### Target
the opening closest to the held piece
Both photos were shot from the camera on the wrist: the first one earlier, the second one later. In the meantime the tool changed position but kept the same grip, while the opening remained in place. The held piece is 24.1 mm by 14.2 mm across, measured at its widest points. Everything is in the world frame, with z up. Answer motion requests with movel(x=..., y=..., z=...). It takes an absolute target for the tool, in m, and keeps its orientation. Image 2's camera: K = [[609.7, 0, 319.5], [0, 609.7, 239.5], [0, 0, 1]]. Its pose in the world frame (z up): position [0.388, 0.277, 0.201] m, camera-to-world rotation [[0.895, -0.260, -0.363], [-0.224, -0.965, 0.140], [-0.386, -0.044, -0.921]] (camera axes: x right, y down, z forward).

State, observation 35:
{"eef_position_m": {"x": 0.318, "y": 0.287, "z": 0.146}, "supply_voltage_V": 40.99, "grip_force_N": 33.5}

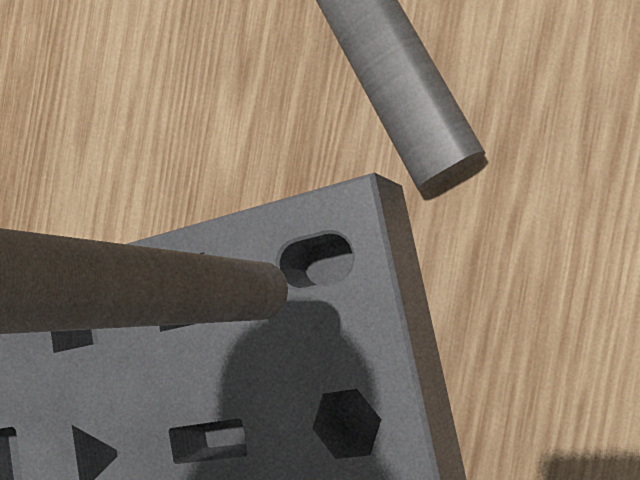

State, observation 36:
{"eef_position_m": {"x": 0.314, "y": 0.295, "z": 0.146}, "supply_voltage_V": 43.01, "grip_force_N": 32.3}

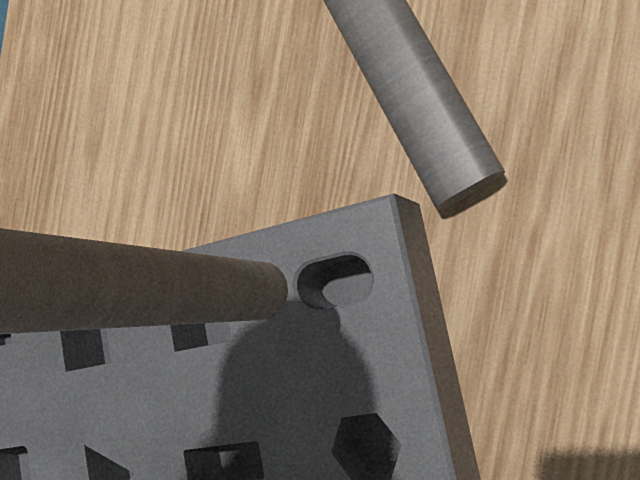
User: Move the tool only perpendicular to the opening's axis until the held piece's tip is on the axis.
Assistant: movel(x=0.323, y=0.294, z=0.146)
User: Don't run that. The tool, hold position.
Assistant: movel(x=0.314, y=0.295, z=0.146)
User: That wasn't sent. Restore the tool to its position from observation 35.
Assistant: movel(x=0.318, y=0.287, z=0.146)
